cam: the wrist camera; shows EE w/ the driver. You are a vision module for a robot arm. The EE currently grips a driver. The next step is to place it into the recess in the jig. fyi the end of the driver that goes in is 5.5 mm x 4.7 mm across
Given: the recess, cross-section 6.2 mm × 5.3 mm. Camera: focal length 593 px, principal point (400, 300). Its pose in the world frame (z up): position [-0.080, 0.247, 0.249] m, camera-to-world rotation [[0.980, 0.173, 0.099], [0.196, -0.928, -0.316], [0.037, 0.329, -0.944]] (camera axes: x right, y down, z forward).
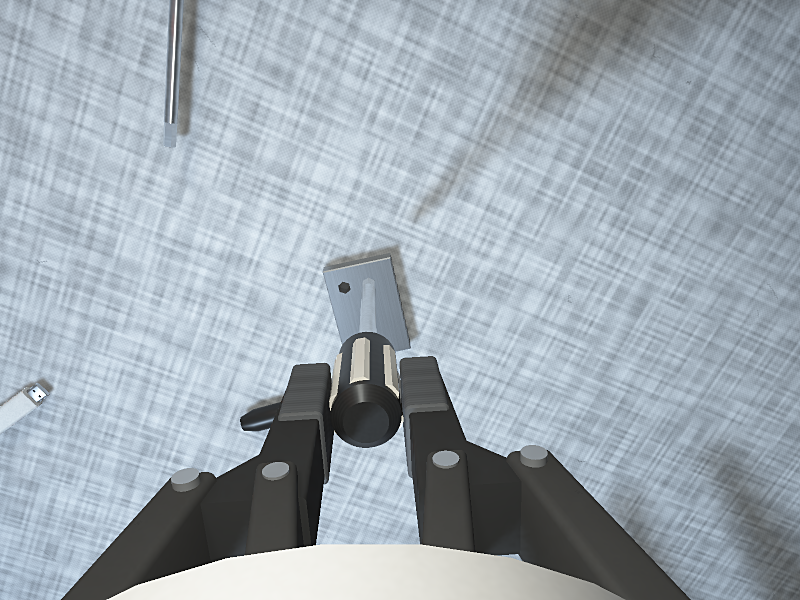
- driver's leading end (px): (368, 283)
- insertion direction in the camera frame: [-0.04, -0.33, 0.94]
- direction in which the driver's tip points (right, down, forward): [-0.05, -0.29, 0.96]
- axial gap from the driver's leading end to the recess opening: 2.99 cm
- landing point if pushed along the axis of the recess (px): (369, 264)
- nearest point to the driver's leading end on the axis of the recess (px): (340, 309)
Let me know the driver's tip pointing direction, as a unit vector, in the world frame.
[0.00, -0.04, -1.00]
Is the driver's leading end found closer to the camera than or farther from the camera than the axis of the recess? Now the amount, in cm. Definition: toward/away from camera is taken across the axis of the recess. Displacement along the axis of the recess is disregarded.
closer, 1.29 cm
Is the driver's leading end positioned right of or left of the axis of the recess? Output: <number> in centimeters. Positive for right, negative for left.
1.05
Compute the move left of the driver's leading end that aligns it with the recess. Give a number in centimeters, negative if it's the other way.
1.05
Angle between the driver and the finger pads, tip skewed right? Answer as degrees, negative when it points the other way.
0
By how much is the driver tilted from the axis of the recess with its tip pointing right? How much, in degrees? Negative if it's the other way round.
0
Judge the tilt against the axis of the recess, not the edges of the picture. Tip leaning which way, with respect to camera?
Away from the camera.
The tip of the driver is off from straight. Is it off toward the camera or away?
away
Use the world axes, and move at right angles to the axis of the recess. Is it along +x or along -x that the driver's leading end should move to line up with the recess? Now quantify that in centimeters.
-x, 0.95 cm
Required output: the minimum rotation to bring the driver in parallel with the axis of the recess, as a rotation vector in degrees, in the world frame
[2, 0, 0]
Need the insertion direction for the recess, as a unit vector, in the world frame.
[0.00, 0.00, -1.00]
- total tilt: 2 degrees
